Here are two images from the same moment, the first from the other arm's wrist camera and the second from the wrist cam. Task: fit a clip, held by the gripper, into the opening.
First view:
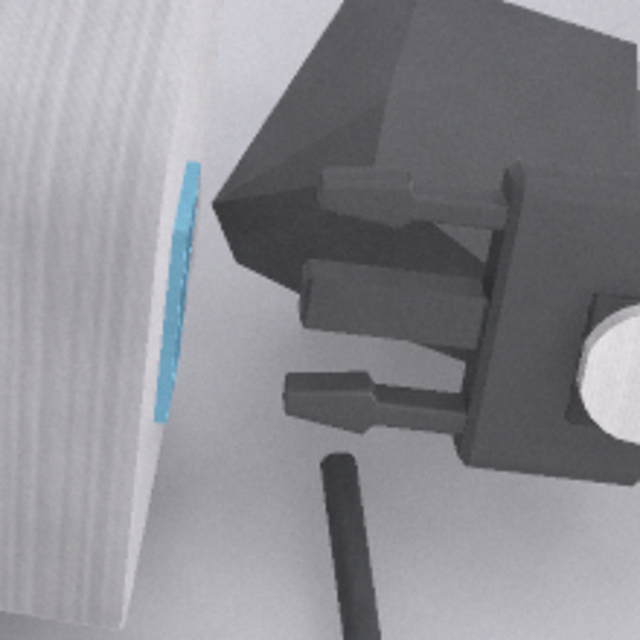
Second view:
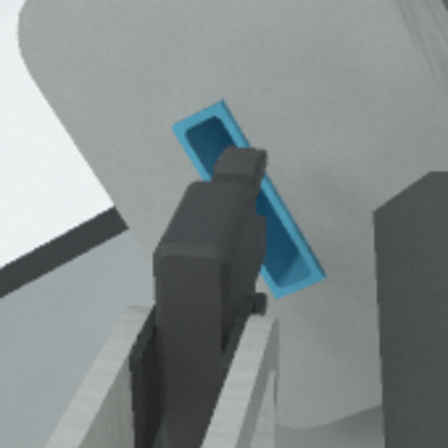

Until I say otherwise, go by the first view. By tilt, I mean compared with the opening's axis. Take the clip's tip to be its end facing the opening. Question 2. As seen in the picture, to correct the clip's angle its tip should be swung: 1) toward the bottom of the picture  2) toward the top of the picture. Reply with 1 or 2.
2
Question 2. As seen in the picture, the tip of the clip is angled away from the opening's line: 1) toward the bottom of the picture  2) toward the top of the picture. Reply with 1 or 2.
1
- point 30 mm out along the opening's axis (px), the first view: [469, 344]
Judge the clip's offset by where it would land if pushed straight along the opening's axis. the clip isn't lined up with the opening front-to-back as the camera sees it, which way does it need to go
forward, toward the camera
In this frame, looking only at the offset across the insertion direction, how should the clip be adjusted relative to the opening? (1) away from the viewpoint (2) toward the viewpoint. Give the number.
2
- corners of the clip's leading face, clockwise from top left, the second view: [225, 146], [267, 149], [267, 309], [228, 306]
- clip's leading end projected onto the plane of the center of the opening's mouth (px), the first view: [188, 274]
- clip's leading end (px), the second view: [246, 230]
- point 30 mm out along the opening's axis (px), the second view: [189, 295]
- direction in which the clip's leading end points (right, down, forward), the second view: [0.08, -0.51, 0.86]
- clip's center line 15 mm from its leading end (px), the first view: [444, 309]
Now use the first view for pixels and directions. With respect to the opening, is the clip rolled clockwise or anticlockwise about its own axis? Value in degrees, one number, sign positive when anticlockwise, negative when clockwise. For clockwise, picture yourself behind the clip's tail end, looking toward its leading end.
-31
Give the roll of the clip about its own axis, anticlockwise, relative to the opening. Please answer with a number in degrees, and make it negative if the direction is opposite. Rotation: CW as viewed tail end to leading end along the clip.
-31
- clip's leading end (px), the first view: [302, 292]
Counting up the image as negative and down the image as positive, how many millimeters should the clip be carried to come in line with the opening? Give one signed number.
+2.5 mm
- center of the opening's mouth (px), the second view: [249, 205]
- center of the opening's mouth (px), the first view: [183, 298]
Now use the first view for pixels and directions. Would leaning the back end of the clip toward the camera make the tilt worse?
No
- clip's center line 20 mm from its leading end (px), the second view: [222, 296]
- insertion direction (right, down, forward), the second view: [0.18, -0.50, 0.85]
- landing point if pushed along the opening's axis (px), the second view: [268, 197]
